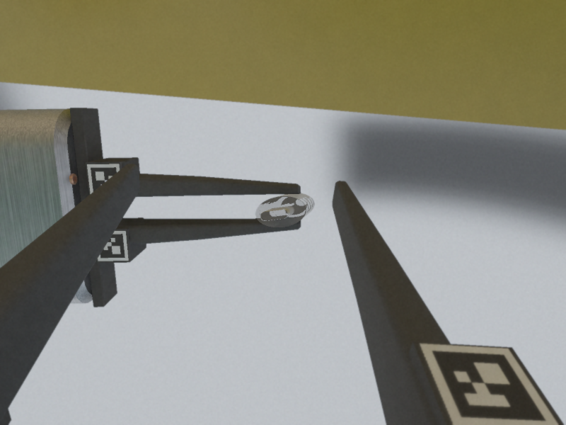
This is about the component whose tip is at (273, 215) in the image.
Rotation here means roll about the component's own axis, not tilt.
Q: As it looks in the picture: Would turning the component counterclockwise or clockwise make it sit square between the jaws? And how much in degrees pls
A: 8° clockwise

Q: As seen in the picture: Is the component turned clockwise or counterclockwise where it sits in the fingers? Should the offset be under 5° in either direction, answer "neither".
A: Counterclockwise
